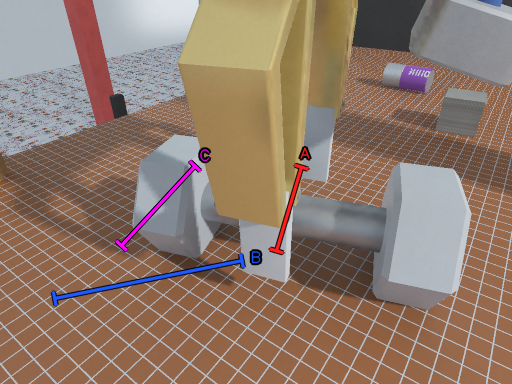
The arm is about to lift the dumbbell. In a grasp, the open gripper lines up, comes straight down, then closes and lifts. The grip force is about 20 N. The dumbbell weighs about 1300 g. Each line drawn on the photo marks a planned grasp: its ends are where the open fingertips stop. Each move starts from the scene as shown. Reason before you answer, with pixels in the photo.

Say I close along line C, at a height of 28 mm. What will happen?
Open fingertips: (121, 245) and (194, 166)
Way in: clear.
The fingers overlap it by 35 mm from their tips.
Width at the pads: 73 mm
Once gripped, the pads press on it head-on.
Weight: about 1300 g
Center of mass: (290, 214), 78 mm horizontally from the middle of where it's gripped
That's more twist than the pads can resist.
Answer: It swings in the fingers, since they grip too far from its center of mass.

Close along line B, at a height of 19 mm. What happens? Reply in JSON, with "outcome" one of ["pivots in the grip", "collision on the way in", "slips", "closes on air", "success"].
Open fingertips: (54, 298) and (241, 260)
Way in: clear.
Between the pads: nothing. They close 4 mm to the side of it.
Answer: {"outcome": "closes on air"}
